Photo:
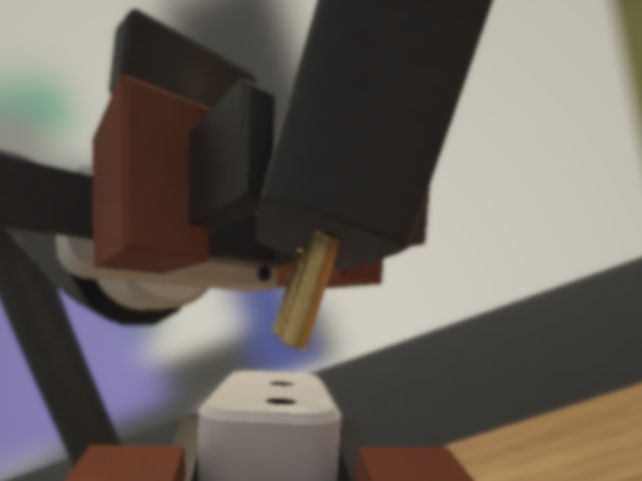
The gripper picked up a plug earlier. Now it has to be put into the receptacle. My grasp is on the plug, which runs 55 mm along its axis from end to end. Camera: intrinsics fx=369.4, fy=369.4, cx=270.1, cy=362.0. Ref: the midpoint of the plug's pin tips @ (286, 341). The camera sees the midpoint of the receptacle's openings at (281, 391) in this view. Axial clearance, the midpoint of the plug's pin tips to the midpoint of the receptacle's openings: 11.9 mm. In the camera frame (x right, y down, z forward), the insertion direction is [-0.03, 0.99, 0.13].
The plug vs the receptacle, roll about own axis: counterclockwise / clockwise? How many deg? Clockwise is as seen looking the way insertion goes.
6° counterclockwise
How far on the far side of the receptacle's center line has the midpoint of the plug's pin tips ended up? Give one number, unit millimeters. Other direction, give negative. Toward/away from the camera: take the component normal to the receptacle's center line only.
-12.0
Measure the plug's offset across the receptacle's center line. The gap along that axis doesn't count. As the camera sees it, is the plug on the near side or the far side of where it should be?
the near side
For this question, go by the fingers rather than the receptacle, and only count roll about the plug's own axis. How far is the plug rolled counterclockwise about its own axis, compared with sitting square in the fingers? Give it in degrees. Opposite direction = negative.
-31
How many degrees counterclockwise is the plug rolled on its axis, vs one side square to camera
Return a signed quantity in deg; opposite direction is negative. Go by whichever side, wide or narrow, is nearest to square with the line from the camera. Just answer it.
8
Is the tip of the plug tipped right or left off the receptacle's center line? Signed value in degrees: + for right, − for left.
-15
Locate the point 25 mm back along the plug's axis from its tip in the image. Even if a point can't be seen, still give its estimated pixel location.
(328, 205)
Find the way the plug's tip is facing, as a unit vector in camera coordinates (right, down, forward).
[-0.29, 0.95, 0.13]
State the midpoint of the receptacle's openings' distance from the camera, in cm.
8.2 cm
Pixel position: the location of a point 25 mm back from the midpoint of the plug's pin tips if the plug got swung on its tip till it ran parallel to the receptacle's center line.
(291, 199)
